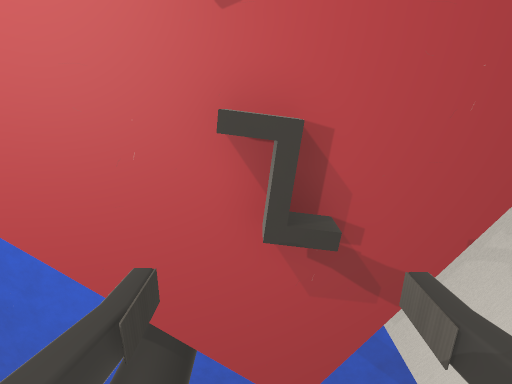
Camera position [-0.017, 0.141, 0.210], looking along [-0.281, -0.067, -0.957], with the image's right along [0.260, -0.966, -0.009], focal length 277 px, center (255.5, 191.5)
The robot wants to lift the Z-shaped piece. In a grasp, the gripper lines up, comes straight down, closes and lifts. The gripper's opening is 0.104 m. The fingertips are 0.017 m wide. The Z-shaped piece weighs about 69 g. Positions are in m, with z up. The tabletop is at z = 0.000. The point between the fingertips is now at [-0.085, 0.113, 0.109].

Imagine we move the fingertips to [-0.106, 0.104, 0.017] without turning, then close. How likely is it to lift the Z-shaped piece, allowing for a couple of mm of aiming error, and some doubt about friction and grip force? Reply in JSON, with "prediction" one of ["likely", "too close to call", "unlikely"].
{"prediction": "unlikely"}

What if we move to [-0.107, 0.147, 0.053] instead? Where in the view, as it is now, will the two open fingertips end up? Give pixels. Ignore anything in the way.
[130, 248] and [293, 250]

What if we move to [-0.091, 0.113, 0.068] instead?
[181, 250] and [362, 252]

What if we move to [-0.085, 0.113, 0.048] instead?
[191, 227] and [354, 229]

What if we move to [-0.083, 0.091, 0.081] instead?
[219, 258] and [417, 261]

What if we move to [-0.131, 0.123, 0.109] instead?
[123, 360] and [343, 364]

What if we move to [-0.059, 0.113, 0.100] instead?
[175, 221] and [417, 224]

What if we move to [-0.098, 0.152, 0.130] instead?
[24, 326] and [317, 330]
